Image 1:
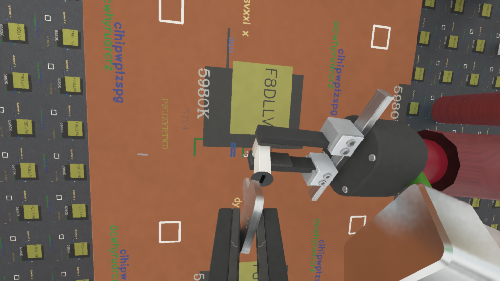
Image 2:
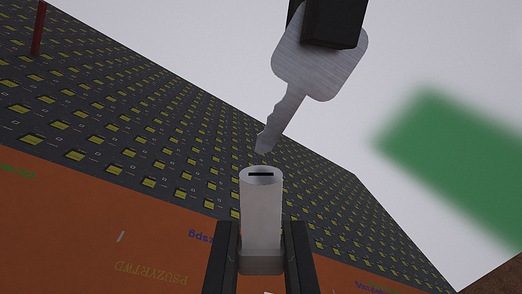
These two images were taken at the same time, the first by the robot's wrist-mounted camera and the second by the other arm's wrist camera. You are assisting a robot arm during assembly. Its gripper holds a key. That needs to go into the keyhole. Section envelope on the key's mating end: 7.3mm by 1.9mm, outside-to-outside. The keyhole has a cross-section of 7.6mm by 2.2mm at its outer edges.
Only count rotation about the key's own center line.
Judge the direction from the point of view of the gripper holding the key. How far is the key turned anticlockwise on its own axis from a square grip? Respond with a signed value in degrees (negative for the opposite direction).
-16

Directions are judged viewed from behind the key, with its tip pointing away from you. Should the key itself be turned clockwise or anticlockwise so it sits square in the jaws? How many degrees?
16° anticlockwise

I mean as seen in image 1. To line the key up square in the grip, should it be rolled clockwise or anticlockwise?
anticlockwise
